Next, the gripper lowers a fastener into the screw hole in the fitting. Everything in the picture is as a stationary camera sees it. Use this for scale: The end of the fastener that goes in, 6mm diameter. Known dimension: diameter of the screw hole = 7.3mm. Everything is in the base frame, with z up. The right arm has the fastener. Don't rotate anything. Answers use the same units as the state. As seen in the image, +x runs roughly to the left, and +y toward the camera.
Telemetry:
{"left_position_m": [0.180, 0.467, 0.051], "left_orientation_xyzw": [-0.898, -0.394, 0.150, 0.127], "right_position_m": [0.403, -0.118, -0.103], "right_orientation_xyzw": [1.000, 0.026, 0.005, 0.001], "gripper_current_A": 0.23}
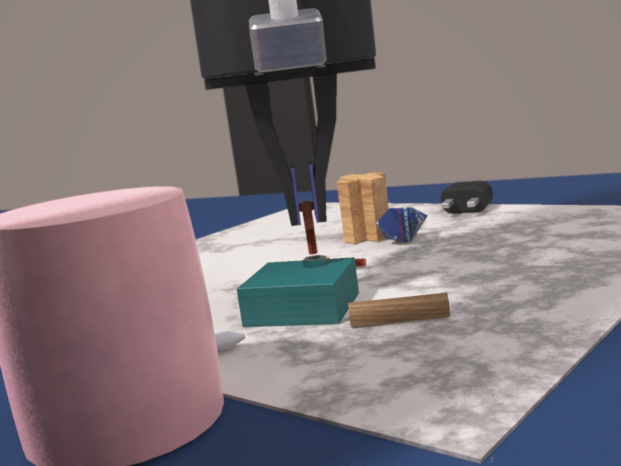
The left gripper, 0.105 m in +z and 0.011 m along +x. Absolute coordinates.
[0.191, 0.467, 0.156]
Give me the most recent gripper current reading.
0.23 A
